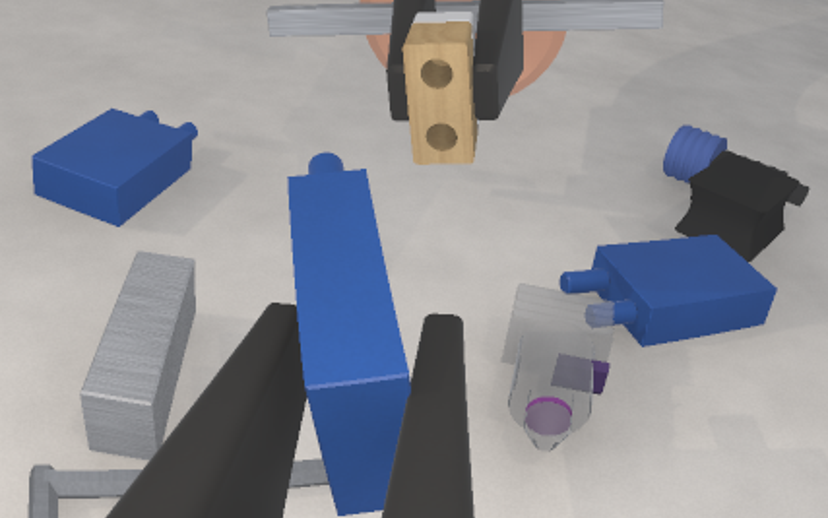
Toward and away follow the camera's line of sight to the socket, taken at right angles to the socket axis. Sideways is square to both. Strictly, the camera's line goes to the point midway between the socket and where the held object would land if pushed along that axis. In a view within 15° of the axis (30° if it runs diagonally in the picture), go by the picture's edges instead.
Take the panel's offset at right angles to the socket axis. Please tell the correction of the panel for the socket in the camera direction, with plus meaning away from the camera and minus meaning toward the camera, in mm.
-7 mm

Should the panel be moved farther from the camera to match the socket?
No

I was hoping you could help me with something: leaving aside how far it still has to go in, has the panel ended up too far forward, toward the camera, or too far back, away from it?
back

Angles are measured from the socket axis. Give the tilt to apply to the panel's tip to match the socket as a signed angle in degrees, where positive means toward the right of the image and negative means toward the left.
+17°

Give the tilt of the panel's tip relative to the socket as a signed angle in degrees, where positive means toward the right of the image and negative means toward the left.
-17°

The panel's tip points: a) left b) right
a

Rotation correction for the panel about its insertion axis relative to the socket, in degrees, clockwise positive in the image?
-3

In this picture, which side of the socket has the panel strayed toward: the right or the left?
It has strayed toward the left.

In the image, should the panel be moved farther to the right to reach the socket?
Yes
